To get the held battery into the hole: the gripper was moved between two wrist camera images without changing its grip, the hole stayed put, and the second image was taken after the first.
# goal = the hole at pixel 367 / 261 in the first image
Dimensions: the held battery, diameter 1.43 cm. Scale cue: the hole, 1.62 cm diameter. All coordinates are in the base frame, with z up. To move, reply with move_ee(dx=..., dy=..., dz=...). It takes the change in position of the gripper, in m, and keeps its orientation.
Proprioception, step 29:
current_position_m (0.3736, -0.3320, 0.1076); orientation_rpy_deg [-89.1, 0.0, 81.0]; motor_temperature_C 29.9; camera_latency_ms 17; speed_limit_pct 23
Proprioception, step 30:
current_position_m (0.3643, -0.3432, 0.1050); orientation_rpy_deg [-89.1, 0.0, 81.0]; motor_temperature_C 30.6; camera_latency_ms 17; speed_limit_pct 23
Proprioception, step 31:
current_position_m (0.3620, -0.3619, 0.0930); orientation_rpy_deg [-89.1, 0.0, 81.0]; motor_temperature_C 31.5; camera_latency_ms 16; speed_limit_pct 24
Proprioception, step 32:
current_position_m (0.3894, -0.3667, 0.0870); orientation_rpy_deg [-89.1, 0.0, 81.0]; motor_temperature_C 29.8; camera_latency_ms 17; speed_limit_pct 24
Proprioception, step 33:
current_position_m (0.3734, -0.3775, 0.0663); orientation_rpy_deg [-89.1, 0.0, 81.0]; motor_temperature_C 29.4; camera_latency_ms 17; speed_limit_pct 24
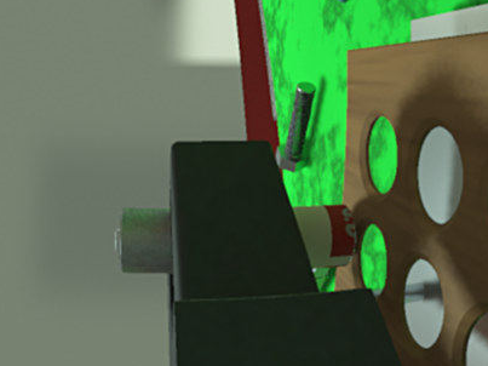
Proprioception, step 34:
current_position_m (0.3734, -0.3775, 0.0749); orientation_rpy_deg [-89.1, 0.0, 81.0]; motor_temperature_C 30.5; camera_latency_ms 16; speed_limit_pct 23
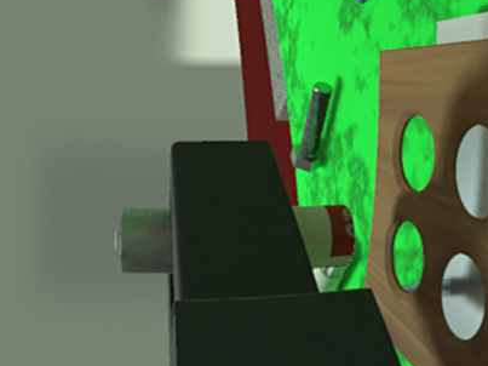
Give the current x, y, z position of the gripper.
(0.3734, -0.3775, 0.0749)

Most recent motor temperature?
30.5 C

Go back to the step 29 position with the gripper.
move_ee(dx=0.0002, dy=0.0455, dz=0.0327)
